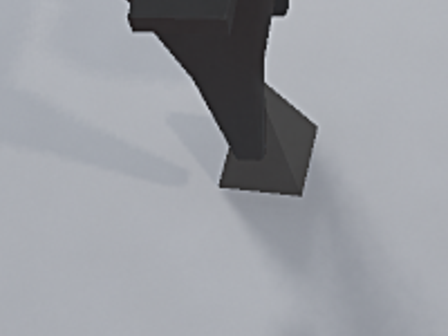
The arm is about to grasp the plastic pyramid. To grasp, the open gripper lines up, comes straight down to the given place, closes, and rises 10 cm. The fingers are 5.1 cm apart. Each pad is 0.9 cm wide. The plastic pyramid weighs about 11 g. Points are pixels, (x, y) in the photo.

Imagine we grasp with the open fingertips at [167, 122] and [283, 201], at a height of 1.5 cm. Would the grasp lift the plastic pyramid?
No
